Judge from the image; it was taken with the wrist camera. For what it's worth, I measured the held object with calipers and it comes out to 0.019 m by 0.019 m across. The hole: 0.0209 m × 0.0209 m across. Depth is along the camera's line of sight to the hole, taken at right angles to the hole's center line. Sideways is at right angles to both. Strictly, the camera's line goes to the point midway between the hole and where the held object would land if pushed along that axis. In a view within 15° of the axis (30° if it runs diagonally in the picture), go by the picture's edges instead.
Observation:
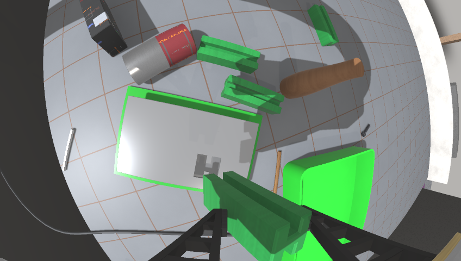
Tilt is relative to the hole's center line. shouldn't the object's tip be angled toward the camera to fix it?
no
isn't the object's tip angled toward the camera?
yes
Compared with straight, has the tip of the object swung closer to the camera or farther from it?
closer
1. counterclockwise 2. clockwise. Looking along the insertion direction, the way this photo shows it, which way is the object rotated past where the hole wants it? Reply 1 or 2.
1
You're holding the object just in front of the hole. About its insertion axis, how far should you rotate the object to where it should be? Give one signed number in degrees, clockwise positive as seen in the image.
+11°
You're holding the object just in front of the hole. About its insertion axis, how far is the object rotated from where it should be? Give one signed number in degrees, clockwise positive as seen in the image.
-11°
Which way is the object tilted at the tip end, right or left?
Left
